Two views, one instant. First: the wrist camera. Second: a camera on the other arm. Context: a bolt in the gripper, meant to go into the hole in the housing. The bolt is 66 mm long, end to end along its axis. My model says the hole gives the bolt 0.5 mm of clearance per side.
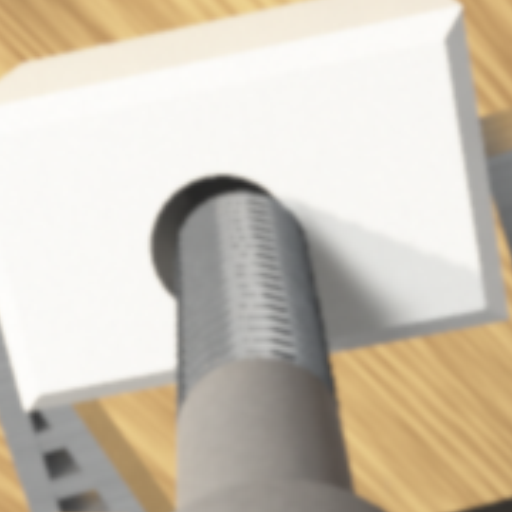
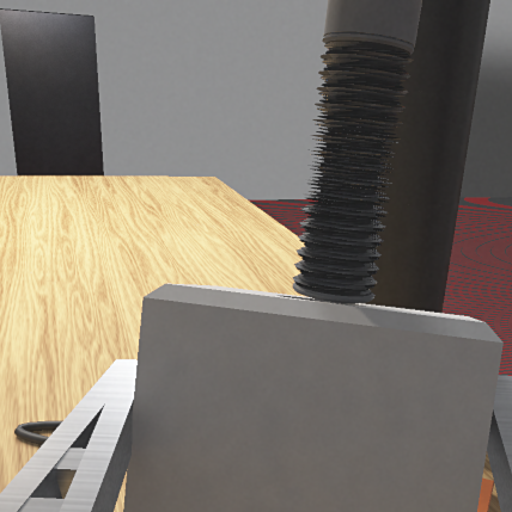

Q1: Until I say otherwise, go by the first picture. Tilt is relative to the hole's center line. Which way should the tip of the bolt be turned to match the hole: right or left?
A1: Right

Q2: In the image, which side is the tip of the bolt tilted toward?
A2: Left

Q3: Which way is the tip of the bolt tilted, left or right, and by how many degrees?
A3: Left, 4 degrees

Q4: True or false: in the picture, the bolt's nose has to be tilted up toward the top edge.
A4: False

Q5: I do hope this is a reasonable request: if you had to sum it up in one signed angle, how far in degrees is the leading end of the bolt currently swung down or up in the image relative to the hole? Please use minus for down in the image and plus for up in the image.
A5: +9°

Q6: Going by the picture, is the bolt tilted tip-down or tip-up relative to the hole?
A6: tip-up

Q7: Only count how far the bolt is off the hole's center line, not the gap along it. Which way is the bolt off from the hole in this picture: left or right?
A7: right

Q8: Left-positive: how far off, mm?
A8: -1.7 mm

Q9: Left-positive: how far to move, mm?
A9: 1.7 mm
